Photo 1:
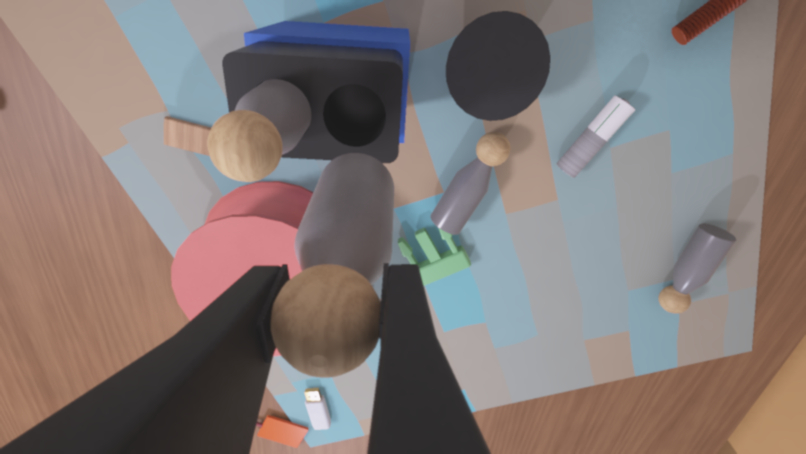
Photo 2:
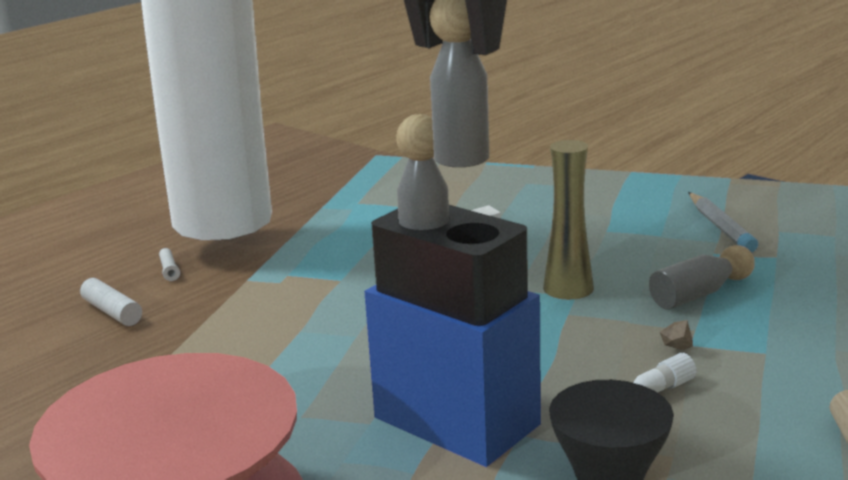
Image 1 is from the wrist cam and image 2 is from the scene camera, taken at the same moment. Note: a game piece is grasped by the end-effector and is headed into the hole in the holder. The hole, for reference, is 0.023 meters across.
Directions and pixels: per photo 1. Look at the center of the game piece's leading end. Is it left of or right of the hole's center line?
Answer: Right
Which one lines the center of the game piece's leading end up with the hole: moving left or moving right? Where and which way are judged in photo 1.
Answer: Left
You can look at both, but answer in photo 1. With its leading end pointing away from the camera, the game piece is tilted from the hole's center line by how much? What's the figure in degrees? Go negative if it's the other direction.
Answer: 0
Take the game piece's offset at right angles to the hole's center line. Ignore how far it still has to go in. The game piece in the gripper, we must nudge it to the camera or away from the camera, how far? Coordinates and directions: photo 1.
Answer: To the camera, 9.4 mm.
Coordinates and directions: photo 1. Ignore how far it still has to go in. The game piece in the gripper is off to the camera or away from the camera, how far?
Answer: Away from the camera, 9.4 mm.
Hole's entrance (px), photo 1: (354, 116)
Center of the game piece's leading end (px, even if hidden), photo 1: (357, 188)
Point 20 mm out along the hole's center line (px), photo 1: (348, 132)
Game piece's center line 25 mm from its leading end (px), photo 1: (347, 229)
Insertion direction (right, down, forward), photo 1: [0.00, -0.49, 0.87]
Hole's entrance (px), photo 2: (472, 233)
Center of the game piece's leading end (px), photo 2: (461, 158)
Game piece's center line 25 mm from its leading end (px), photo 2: (459, 98)
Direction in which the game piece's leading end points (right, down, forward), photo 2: [0.05, 0.91, 0.41]
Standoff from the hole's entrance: 38.6 mm
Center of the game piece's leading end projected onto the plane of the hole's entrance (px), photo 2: (465, 244)
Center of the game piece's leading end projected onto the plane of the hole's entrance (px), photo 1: (366, 146)
